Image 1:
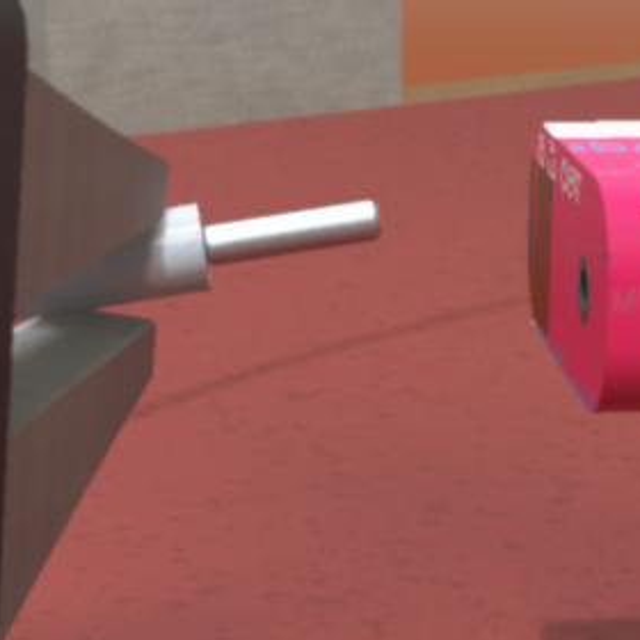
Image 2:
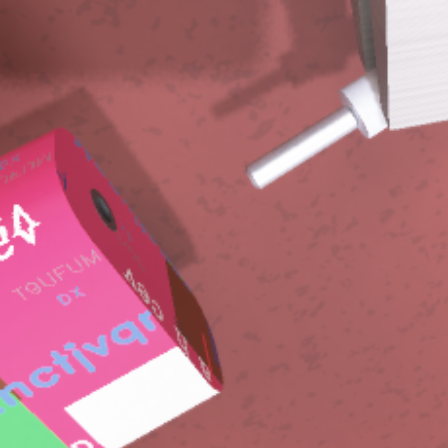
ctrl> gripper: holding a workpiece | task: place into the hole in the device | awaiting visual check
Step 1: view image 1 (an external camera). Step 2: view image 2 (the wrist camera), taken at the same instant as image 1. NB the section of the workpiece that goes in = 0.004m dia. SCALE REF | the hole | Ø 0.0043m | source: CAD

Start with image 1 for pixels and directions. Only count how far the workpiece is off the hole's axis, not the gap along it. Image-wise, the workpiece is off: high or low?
High
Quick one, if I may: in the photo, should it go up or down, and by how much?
Down, 7 mm
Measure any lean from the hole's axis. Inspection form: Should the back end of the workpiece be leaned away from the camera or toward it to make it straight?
The back end should be leaned 2° toward the camera.
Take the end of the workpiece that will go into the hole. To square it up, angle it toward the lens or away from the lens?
Away from the lens
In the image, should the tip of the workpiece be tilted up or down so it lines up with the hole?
down
